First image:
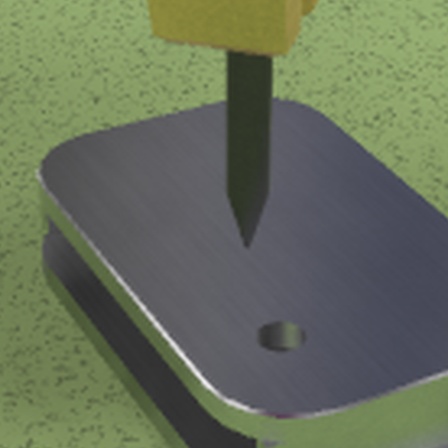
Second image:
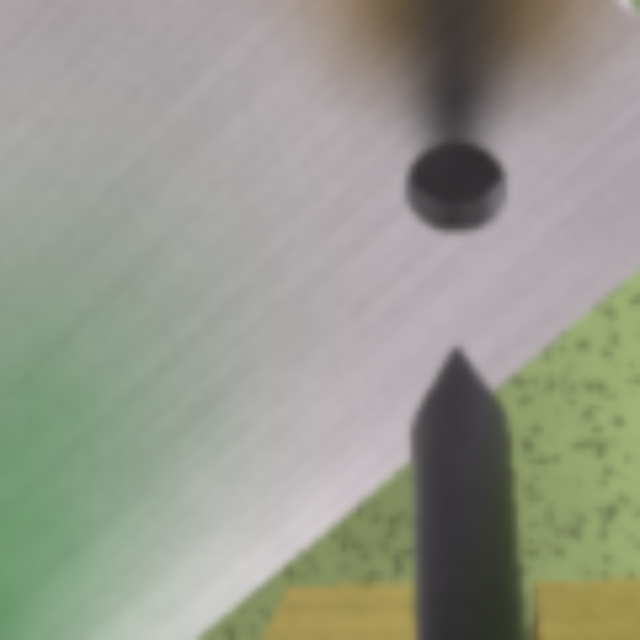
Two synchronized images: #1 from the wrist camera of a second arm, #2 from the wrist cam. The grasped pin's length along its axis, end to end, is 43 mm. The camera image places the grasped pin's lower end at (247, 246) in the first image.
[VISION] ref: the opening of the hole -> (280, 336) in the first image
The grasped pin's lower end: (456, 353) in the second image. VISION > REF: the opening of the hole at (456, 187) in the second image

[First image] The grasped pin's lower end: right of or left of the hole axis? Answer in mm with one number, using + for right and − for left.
-5
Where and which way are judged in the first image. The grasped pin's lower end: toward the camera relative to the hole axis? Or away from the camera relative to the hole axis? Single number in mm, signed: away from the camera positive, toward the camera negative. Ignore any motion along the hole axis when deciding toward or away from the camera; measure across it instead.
1
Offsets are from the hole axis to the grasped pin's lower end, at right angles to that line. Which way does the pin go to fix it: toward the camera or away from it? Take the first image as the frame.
Toward the camera, 1 mm.
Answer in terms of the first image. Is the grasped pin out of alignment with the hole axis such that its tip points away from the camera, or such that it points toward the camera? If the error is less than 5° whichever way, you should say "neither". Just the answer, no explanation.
neither
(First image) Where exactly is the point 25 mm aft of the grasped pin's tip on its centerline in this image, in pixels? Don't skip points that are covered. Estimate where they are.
(249, 80)
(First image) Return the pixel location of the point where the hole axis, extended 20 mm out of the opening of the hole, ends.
(283, 212)
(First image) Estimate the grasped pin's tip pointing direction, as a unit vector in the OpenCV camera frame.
[0.01, 0.89, 0.45]
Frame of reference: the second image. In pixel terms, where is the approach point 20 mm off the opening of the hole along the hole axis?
(459, 337)
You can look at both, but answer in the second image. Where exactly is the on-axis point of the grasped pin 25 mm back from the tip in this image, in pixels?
(468, 587)
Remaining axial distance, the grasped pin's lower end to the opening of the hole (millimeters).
14 mm
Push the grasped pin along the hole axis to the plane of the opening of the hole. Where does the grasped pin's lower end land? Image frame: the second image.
(454, 251)
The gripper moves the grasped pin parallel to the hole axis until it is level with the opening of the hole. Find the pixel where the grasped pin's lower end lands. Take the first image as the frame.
(246, 329)
